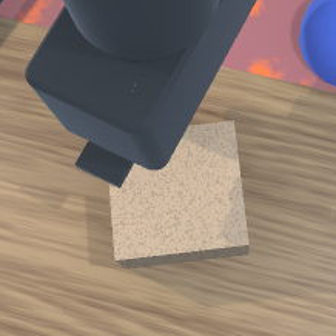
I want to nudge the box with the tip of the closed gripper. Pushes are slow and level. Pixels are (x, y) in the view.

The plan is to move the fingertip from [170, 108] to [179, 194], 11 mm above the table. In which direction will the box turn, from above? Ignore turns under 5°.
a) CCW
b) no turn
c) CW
b

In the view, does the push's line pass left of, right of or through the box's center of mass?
Through it
